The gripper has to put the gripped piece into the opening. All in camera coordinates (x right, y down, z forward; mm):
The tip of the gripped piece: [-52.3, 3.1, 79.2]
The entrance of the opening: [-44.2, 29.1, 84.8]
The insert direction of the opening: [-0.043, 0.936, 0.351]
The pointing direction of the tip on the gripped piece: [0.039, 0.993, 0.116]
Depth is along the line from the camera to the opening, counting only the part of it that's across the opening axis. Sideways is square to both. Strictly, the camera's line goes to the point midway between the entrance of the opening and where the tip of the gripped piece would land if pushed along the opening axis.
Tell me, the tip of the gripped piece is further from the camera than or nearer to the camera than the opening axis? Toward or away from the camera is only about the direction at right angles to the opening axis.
Further

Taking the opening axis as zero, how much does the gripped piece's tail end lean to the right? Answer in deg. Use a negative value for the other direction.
+4

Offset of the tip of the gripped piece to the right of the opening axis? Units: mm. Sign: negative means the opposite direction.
-5.6

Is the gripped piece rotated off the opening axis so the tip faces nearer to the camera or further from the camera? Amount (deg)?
14° nearer
